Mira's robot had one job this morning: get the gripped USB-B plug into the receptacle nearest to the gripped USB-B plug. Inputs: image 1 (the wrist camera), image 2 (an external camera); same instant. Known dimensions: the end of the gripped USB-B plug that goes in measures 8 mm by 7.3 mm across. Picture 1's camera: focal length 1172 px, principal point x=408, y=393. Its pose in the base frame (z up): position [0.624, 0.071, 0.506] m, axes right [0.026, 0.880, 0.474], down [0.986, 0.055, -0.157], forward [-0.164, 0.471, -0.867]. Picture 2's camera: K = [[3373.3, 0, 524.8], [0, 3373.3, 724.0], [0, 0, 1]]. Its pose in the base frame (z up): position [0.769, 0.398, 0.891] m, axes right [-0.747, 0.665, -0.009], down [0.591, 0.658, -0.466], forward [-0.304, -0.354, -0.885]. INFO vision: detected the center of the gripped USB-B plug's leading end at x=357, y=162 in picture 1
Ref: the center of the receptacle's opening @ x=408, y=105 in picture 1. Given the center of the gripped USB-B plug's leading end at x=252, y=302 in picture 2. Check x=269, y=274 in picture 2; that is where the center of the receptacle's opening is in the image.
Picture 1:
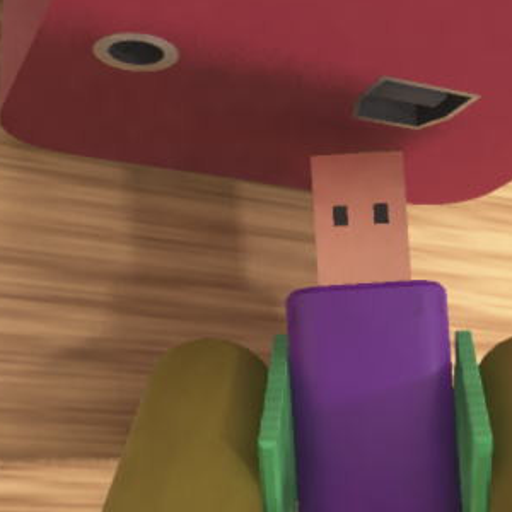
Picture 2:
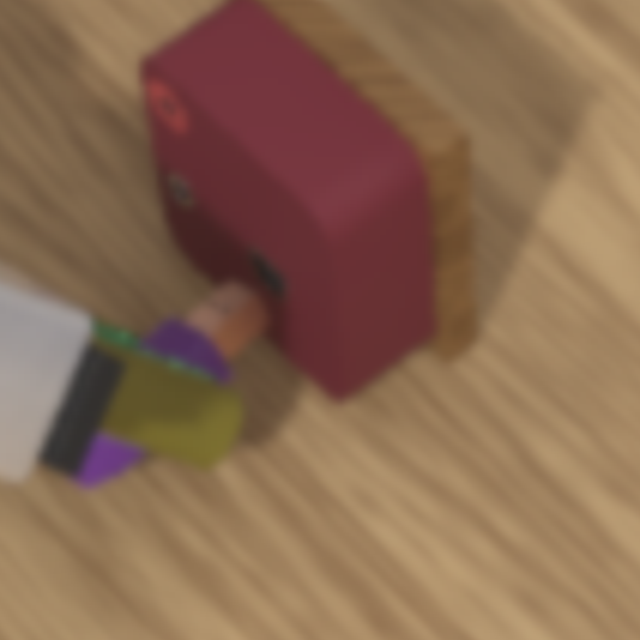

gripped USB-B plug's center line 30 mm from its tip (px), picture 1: x=379, y=496
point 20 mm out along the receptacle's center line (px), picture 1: x=414, y=332
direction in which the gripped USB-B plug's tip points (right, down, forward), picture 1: [-0.07, -0.99, 0.09]
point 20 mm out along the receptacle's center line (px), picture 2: x=177, y=340
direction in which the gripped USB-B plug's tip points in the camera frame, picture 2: [0.70, -0.66, 0.29]
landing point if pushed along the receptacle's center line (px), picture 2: x=266, y=292
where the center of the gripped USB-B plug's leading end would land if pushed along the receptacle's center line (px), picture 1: x=356, y=130

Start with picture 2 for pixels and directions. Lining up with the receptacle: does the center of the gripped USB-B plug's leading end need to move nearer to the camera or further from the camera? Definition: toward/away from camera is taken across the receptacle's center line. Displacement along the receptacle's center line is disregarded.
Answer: nearer

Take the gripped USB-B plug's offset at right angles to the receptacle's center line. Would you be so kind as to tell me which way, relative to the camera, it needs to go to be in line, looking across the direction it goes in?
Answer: Toward the camera

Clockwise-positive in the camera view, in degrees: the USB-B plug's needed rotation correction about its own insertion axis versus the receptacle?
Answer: 27°

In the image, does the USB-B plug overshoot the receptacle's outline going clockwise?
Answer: No.

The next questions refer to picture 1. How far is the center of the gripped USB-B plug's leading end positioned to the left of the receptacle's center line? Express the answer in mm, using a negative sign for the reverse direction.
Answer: +5

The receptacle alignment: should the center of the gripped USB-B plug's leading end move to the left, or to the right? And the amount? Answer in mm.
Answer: right, 5 mm

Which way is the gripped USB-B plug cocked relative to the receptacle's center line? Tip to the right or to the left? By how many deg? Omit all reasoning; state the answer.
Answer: left, 3°

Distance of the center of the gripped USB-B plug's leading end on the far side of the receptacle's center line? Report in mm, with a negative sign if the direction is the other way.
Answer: +5

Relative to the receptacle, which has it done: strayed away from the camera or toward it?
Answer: away
